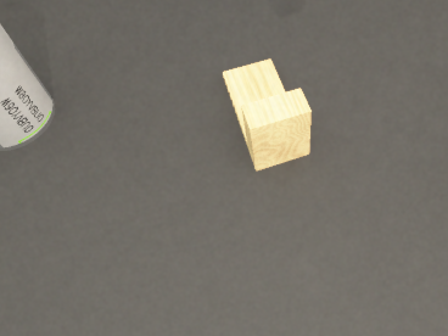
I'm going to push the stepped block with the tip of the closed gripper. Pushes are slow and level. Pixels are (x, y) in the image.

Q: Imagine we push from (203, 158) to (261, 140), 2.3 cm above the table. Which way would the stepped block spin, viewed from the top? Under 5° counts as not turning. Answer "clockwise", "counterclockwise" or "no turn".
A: counterclockwise

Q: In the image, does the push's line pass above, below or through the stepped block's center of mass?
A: Below it

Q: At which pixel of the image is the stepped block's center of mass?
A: (270, 119)

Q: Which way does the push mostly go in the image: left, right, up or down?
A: right
